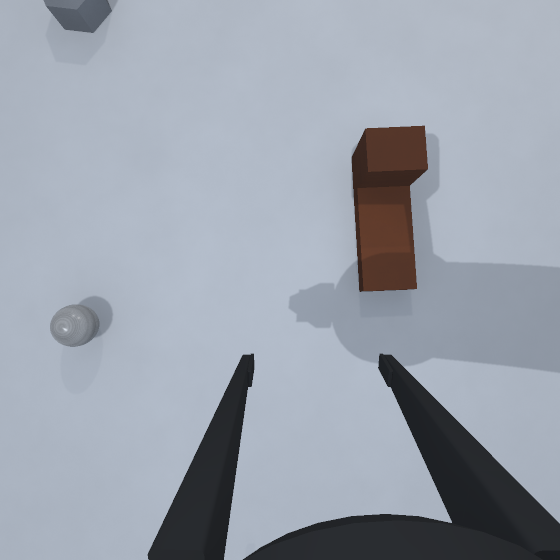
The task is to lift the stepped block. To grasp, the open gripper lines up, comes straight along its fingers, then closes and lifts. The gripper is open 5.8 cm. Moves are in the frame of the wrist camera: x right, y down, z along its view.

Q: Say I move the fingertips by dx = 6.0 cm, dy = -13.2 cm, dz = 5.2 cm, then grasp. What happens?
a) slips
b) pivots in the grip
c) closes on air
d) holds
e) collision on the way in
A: d

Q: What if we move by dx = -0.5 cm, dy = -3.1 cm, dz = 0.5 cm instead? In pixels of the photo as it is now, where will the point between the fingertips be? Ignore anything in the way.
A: (305, 293)

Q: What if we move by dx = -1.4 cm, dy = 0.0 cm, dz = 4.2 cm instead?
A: (285, 343)

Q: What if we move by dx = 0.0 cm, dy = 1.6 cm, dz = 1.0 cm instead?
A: (314, 388)

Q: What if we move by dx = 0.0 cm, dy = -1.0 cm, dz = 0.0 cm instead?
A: (315, 339)
